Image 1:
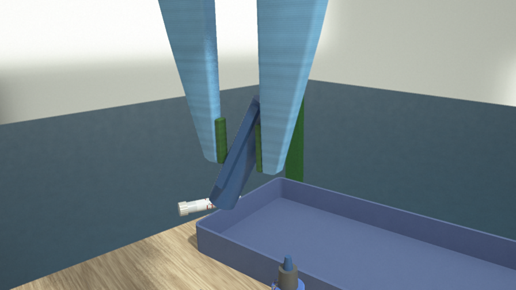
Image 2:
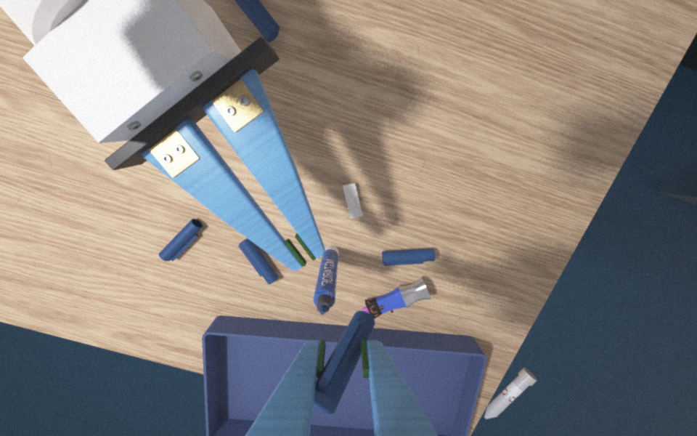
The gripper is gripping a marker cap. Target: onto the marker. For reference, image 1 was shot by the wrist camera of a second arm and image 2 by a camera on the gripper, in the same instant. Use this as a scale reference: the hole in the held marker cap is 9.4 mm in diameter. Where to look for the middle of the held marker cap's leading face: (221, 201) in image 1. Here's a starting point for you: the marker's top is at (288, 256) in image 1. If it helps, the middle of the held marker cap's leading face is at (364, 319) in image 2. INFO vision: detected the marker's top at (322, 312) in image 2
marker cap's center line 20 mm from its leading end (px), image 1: (240, 160)
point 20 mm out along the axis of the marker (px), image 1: (287, 213)
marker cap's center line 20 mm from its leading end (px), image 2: (348, 350)
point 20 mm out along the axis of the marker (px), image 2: (319, 334)
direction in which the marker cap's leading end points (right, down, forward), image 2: [0.41, -0.39, 0.83]
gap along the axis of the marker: 24.8 mm
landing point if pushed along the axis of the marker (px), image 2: (361, 293)
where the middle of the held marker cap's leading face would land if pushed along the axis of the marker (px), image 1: (225, 254)
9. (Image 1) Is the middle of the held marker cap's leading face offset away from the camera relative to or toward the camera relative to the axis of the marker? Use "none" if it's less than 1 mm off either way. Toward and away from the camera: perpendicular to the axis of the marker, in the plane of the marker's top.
away
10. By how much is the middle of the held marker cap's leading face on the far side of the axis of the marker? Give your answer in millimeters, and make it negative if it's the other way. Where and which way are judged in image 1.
+2.8
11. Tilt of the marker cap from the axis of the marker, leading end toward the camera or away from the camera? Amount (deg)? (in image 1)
6.1° away
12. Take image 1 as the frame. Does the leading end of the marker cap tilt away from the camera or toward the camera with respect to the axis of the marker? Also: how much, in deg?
6.1° away
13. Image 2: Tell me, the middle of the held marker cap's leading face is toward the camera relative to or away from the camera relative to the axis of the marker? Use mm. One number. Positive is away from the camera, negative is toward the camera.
-13.3
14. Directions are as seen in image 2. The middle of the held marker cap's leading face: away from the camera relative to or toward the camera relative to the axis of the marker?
toward
